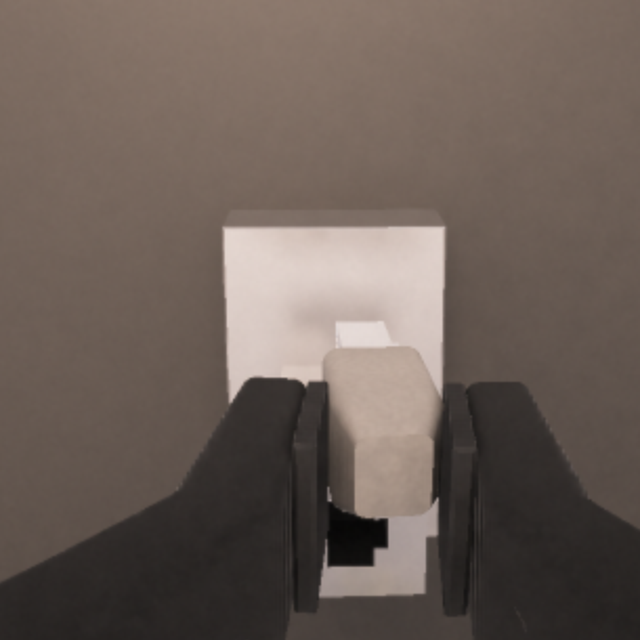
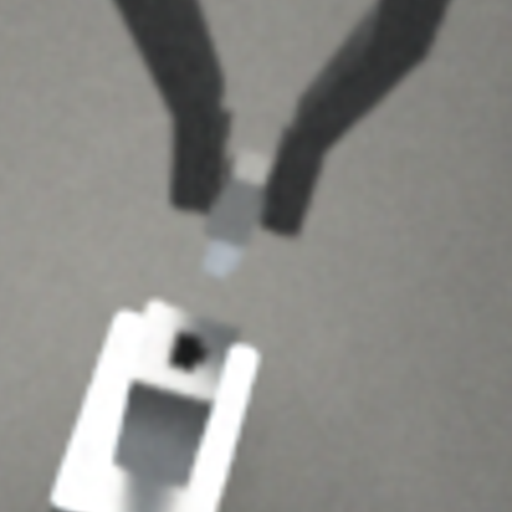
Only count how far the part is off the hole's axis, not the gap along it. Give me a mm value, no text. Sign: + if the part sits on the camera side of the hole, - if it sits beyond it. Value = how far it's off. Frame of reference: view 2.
-30.5
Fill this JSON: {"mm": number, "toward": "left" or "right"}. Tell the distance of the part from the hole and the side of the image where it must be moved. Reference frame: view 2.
{"mm": 1.9, "toward": "left"}
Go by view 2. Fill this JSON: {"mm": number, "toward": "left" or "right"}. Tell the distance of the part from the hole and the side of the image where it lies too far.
{"mm": 1.9, "toward": "right"}
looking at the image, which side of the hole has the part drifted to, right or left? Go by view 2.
right
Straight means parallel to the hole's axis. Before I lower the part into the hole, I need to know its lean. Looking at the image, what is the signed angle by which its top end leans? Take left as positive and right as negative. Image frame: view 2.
-3.6°
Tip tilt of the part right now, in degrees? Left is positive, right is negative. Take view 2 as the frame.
+3.6°
